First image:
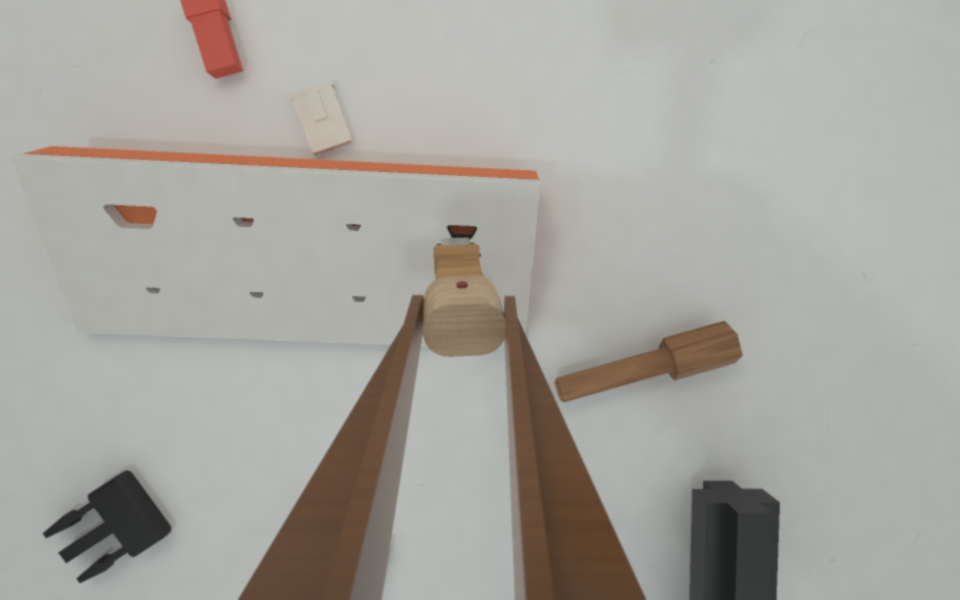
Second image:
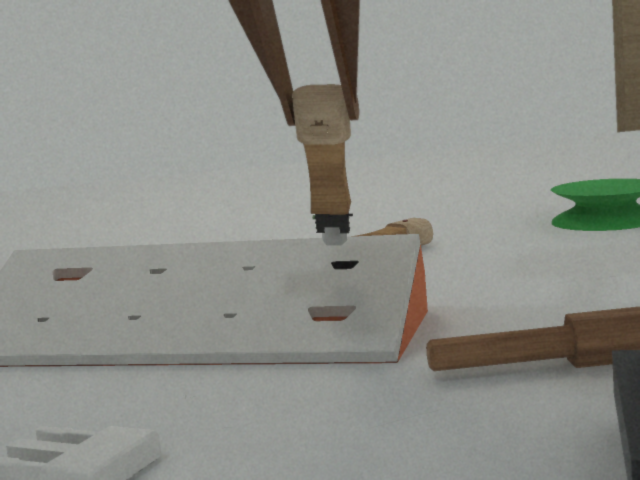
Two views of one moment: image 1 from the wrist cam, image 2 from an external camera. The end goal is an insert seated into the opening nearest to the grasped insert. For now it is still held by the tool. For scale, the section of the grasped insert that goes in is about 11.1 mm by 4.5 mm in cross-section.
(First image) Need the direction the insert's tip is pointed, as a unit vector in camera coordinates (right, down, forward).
[-0.10, -0.43, 0.90]
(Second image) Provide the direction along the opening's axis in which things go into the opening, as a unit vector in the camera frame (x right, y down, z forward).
[0.18, 0.81, 0.56]
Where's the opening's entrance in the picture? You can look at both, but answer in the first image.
[461, 232]
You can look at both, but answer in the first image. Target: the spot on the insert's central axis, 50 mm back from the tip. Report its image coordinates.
[461, 295]
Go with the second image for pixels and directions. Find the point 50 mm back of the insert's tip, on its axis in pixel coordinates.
[324, 142]
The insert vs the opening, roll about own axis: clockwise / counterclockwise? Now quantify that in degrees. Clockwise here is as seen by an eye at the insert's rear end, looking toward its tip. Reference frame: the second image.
Counterclockwise, 2.9°
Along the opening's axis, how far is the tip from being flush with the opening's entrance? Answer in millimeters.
12.4 mm
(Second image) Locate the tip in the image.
[334, 242]
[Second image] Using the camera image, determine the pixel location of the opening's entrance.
[344, 265]
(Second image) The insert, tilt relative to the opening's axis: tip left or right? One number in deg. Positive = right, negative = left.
-5.6
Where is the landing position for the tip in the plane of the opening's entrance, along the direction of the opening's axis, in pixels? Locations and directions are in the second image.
[339, 265]
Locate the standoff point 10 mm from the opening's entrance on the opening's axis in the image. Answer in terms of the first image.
[460, 241]
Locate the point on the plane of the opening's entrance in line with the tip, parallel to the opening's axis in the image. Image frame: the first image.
[456, 232]
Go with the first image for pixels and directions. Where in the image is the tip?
[454, 243]
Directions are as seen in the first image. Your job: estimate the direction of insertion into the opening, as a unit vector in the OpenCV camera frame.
[-0.01, -0.47, 0.88]
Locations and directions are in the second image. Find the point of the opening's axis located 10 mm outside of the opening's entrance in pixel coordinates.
[340, 247]
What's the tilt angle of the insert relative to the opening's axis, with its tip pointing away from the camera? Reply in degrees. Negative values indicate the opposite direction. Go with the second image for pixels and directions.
-1.1
